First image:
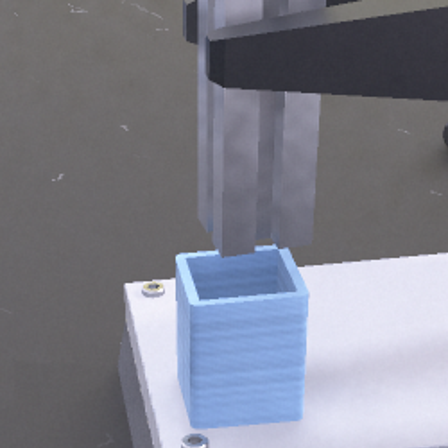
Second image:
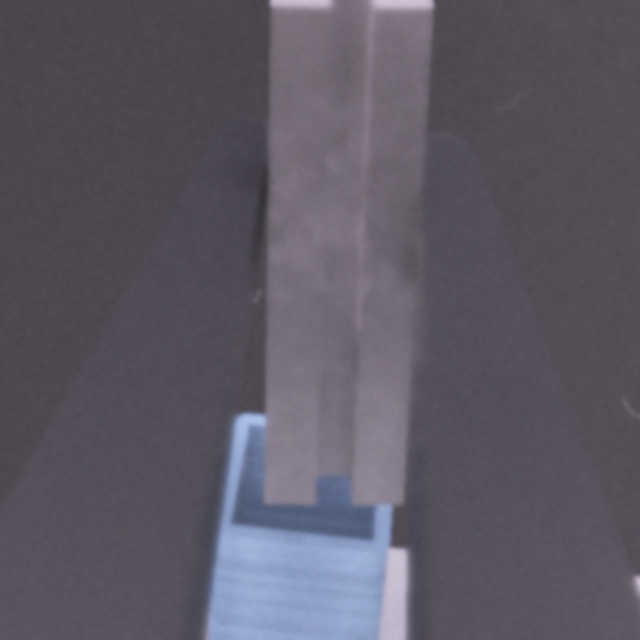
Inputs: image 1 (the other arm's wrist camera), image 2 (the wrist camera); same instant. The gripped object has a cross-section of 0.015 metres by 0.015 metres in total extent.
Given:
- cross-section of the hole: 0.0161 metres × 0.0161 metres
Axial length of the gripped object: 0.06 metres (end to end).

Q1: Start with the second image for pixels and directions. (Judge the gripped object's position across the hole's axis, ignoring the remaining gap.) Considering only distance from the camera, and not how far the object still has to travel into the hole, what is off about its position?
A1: It is too close to the camera
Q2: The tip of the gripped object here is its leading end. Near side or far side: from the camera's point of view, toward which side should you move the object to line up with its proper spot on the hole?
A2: Far side
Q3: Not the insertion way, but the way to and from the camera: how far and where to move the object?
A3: 2.7 mm farther from the camera
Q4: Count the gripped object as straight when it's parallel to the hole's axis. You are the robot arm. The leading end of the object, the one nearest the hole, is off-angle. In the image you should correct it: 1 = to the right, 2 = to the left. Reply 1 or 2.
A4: 2
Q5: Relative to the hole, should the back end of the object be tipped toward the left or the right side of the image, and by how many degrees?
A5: Toward the right side, 2 degrees
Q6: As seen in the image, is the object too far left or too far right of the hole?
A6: Too far right
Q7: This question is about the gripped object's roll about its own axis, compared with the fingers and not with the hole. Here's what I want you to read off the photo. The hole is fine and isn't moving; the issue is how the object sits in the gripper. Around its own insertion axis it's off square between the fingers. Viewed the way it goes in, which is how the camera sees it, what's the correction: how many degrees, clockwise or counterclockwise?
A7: 4 degrees clockwise
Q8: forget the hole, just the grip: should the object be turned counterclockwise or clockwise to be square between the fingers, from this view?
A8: clockwise
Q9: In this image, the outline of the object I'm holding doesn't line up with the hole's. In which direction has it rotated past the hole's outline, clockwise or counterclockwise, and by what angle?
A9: Counterclockwise, 6°.
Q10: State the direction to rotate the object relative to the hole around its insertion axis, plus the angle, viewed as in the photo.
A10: clockwise, 6°
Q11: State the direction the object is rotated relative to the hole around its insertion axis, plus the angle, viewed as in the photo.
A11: counterclockwise, 6°
